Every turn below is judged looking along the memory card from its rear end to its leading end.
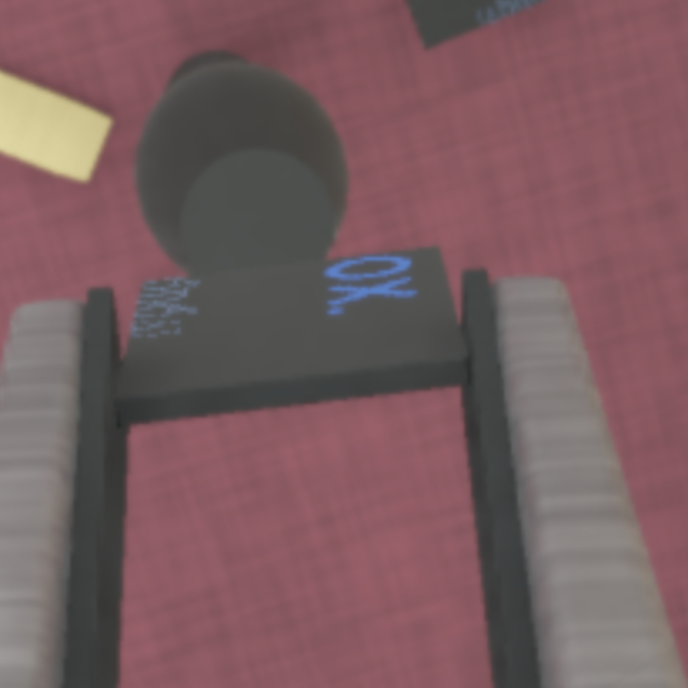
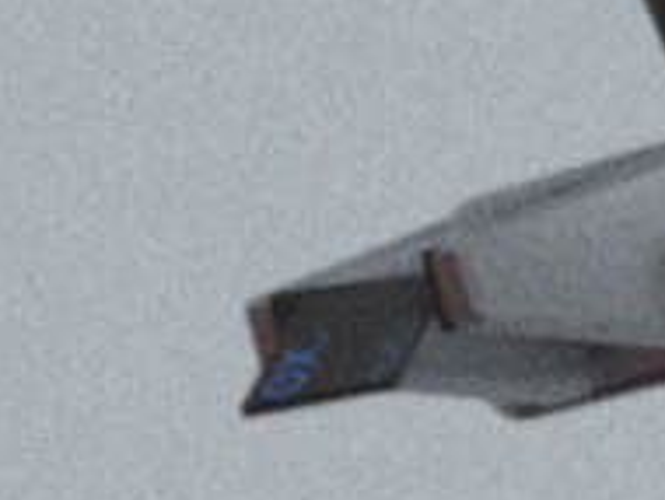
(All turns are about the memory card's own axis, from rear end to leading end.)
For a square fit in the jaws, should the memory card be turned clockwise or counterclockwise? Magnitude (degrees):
4 deg clockwise
